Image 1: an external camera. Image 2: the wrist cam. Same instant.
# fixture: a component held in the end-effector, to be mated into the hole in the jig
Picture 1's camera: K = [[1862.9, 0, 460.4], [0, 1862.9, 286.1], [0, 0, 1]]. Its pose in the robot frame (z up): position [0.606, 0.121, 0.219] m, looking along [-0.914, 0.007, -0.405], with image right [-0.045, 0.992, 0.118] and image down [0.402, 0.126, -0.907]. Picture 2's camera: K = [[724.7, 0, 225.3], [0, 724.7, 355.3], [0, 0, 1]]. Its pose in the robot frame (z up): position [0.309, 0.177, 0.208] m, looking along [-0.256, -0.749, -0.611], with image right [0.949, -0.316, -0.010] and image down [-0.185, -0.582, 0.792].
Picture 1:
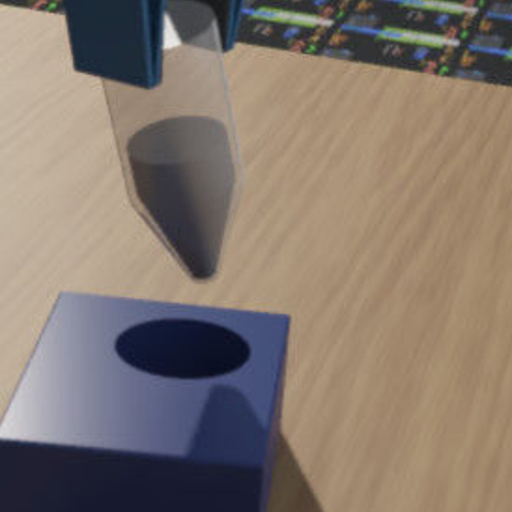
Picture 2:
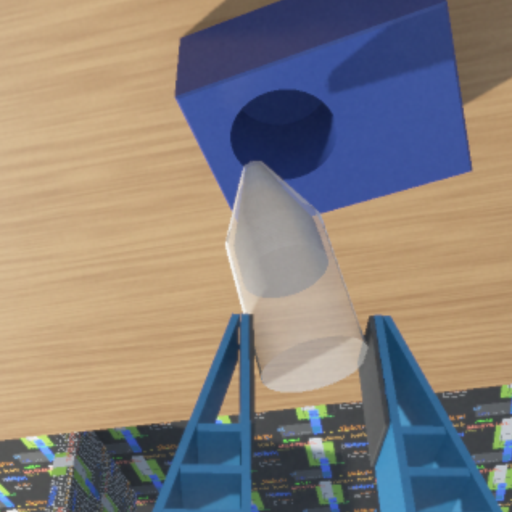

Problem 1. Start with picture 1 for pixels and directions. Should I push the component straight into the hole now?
Not yet. Tilt the component's back end 13 deg to the right and 8 deg away from the viewer, pivoting on its tip. Move the component 3.3 mm to the left and 6.5 mm toward the viewer. Then guide it straight in.
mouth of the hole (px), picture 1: (183, 347)
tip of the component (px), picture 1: (205, 276)
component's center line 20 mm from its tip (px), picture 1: (186, 185)
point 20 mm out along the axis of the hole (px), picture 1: (189, 252)
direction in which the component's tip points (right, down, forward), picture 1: [0.10, 0.84, 0.54]
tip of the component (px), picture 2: (254, 169)
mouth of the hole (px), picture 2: (283, 137)
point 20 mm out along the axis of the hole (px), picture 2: (286, 191)
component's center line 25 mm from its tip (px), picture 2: (280, 254)
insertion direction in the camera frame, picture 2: [0.01, -0.79, 0.61]
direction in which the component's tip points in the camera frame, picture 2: [-0.21, -0.86, 0.48]
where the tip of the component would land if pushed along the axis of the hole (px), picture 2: (253, 137)
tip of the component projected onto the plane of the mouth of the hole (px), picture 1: (201, 333)

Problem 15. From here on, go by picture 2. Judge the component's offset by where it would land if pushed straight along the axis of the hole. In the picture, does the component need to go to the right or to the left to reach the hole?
It needs to go to the right.
